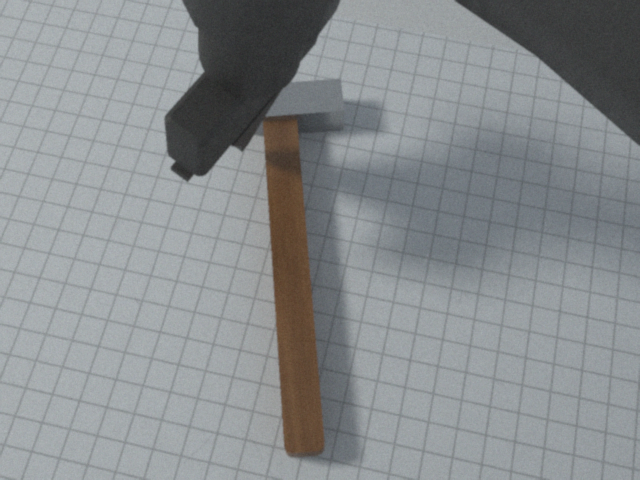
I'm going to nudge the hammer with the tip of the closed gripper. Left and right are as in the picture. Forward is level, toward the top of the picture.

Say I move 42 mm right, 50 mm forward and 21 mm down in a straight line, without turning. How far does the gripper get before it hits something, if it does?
About 33 mm
